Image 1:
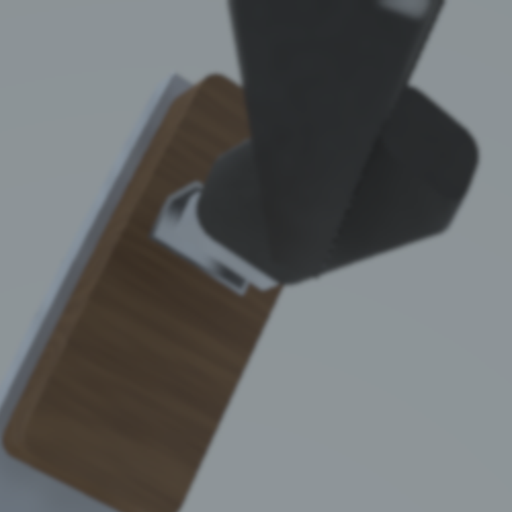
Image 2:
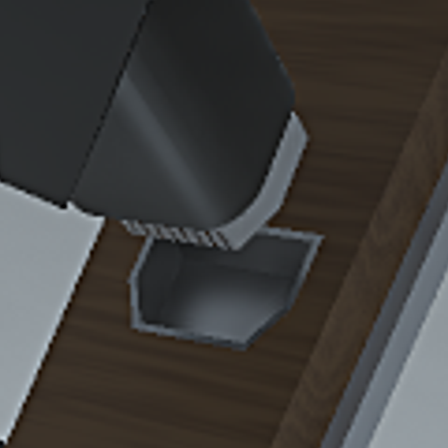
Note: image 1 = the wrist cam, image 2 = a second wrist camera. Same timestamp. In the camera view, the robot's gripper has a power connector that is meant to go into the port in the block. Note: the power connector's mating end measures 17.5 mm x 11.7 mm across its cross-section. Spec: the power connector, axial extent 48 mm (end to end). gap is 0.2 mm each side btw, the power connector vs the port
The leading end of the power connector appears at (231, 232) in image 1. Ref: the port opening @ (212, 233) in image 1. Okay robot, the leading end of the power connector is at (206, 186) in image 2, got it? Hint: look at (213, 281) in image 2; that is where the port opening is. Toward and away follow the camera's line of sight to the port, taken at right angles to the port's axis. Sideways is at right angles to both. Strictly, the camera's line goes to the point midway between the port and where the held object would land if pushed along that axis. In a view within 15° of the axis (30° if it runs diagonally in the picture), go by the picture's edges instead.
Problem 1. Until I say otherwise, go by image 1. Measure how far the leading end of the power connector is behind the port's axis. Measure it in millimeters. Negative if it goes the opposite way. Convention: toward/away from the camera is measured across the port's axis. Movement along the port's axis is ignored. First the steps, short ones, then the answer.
Image 1: tip at (231, 232), port at (212, 233)
Image 2: tip at (206, 186), port at (213, 281)
Let g be the gap along the axis, d the offset away from image 1's camera, and s the offset downward in image 1
s ≈ 1.1 mm
In image 1 it looks 2.8 mm out along the axis: 0.49 g + 0.87 d = 2.8
In image 2 it looks 8.3 mm out along the axis: 0.58 g - 0.11 d + 0.81 s = 8.3
Solving: g = 12.1 mm, d = -3.6 mm
Answer: -3.6
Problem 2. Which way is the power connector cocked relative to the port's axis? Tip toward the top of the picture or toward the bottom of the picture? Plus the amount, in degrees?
down, 1°
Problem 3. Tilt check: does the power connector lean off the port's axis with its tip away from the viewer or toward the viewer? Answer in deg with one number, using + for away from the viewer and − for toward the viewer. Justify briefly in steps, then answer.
If it were straight, the power connector would be seen about 30° from end-on
It's seen about 36° from end-on
Its rear end leans 36 - 30 = 6° away from the viewer, so its tip points toward the viewer
Answer: -6
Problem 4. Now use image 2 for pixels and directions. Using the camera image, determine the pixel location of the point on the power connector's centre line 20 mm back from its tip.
(133, 75)
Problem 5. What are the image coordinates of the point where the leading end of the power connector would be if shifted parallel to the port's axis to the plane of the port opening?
(236, 252)
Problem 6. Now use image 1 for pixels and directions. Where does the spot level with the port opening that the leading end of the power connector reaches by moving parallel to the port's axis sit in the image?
(198, 247)
